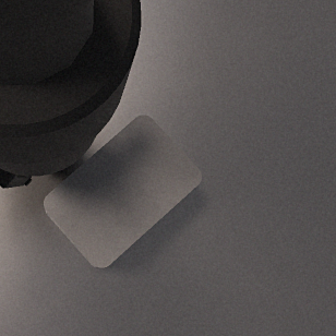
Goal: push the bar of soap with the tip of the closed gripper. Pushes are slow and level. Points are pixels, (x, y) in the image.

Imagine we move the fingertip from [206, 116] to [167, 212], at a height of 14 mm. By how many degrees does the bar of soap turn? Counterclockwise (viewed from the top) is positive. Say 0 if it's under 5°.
-25
